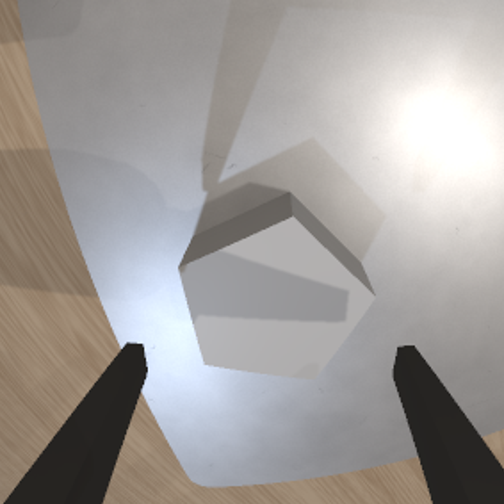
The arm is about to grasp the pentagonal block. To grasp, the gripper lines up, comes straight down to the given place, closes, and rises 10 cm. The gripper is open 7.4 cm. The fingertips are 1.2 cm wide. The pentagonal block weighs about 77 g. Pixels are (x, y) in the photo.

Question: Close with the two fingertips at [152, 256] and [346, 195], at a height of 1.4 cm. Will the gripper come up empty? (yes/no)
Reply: no
